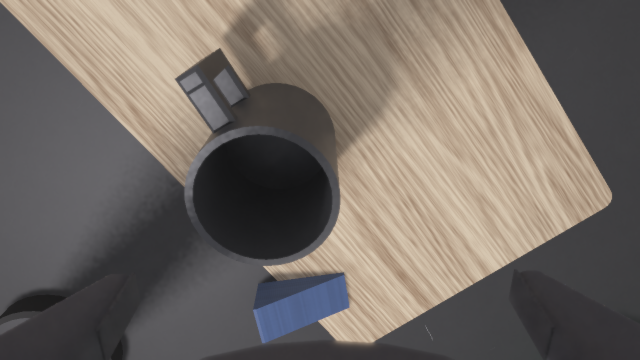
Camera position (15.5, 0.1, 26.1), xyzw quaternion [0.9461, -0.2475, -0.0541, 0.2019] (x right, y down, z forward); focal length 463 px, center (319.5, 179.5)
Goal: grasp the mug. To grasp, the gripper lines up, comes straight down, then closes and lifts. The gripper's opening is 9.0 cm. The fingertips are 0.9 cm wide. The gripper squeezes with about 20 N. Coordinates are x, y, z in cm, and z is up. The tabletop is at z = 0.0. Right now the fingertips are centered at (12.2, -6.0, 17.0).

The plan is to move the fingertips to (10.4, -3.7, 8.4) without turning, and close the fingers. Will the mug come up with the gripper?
No.

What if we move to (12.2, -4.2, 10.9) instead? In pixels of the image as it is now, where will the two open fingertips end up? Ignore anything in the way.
(168, 142) and (427, 139)

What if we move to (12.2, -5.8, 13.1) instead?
(178, 207) and (462, 204)

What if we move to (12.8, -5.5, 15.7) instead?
(163, 232) and (508, 229)

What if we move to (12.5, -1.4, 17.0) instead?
(11, 123) and (449, 119)

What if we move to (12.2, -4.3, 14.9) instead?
(127, 196) and (461, 193)

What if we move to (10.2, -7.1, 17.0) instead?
(104, 349) and (452, 347)

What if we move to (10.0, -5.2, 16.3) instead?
(59, 283) and (408, 280)

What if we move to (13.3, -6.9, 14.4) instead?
(220, 240) and (527, 238)
